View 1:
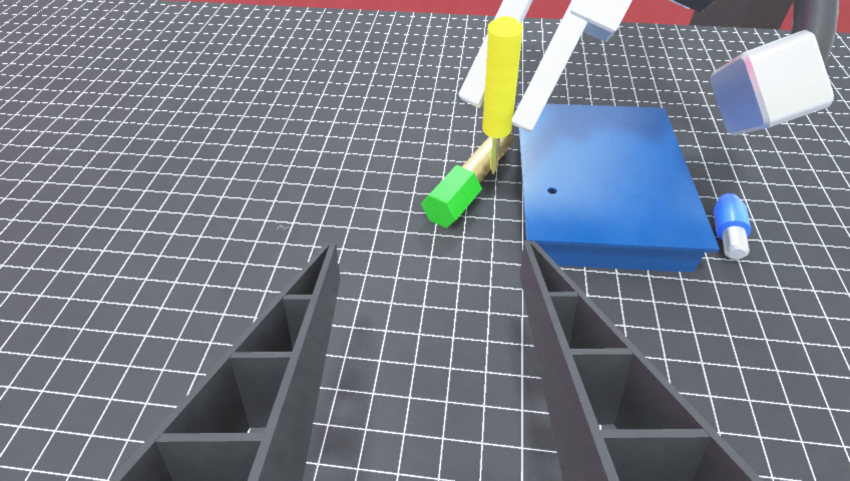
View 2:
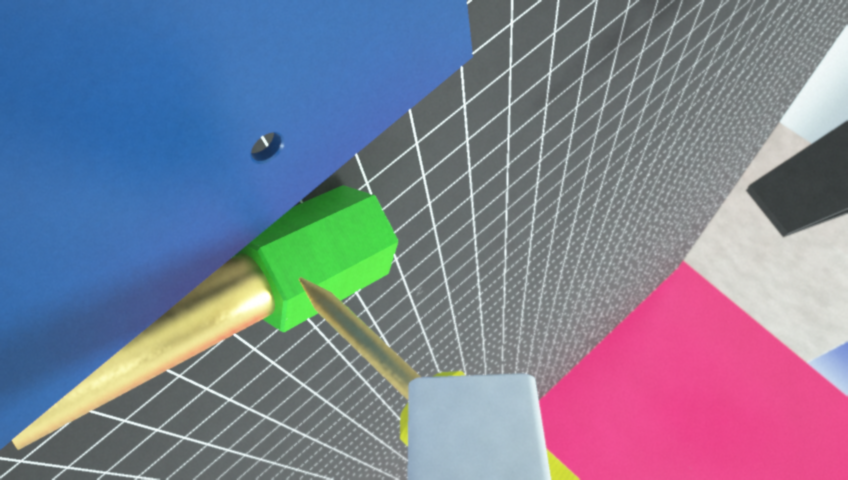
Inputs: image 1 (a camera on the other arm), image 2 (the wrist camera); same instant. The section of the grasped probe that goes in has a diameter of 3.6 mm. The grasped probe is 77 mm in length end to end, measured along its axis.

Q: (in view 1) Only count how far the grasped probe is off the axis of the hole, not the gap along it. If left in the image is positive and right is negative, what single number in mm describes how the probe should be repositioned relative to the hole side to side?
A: -28.0 mm
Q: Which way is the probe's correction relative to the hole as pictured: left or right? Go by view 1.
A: Right
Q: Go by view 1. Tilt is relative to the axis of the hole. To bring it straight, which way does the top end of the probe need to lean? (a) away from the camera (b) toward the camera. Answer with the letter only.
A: a
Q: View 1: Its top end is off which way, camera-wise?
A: Toward the camera.
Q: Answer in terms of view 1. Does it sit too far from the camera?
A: Yes.
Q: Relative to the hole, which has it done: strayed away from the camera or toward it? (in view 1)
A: away
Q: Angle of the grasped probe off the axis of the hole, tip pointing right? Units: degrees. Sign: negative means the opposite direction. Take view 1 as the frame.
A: 1
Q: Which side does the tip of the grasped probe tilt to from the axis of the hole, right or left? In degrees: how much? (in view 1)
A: Right, 1°
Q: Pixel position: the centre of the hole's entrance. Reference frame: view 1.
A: (552, 190)
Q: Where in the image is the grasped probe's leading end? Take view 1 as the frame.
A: (493, 174)
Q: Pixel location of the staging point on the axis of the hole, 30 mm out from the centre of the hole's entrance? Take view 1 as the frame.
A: (564, 137)
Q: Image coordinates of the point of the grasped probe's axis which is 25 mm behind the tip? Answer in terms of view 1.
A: (496, 133)
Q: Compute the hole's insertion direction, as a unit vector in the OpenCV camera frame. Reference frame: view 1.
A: [0.01, 0.67, 0.74]
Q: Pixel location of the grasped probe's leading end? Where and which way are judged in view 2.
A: (300, 278)
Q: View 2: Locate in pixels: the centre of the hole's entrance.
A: (267, 148)
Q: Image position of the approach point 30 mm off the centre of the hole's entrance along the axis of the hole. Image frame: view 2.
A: (438, 331)
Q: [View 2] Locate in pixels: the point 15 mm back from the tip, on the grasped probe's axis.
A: (367, 343)
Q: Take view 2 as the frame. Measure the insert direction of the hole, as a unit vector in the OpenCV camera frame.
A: [-0.65, -0.66, 0.37]
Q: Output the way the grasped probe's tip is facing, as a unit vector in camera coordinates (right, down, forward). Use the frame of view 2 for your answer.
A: [-0.72, -0.61, 0.34]
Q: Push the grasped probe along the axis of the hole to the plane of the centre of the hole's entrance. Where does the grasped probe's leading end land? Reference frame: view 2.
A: (293, 270)
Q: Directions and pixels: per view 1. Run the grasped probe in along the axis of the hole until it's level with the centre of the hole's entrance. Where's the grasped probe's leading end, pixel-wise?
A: (492, 177)
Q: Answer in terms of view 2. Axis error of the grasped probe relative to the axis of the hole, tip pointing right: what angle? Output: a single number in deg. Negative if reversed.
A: -5
